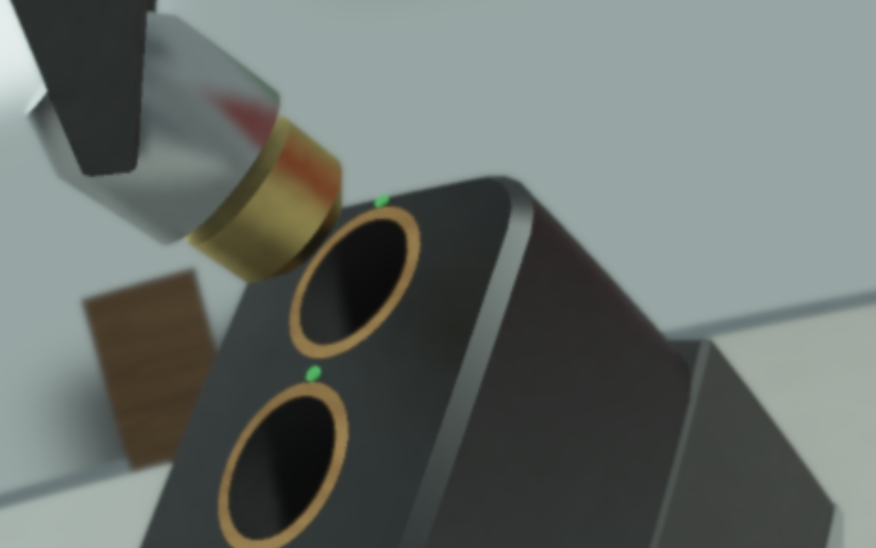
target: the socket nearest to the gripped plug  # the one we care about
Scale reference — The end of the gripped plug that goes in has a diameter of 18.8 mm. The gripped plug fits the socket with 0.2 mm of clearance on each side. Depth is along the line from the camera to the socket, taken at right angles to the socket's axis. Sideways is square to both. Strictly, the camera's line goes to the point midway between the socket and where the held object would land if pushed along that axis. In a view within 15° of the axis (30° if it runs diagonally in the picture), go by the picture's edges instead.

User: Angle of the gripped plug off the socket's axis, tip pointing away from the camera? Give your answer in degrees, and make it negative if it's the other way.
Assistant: -5

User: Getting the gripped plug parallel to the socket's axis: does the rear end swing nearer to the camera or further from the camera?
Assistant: nearer

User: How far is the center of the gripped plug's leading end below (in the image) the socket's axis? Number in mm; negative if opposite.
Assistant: -2

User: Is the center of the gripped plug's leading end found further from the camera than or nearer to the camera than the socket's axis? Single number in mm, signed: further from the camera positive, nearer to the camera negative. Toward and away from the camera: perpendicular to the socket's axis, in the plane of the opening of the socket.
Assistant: -1

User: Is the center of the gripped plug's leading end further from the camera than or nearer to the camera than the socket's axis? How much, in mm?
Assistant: 1 mm nearer

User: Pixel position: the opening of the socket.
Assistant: [351, 280]

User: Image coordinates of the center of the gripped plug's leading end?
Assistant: [305, 230]

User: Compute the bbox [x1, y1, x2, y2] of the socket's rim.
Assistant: [299, 218, 408, 345]

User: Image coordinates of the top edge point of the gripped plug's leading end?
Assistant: [337, 188]

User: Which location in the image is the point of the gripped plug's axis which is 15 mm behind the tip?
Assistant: [209, 160]

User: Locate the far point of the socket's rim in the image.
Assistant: [322, 258]

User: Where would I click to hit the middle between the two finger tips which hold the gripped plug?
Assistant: [121, 123]

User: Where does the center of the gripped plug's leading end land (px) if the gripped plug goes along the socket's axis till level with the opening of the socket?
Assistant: [360, 271]

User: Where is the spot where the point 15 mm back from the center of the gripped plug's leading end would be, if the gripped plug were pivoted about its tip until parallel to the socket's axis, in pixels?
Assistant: [211, 163]
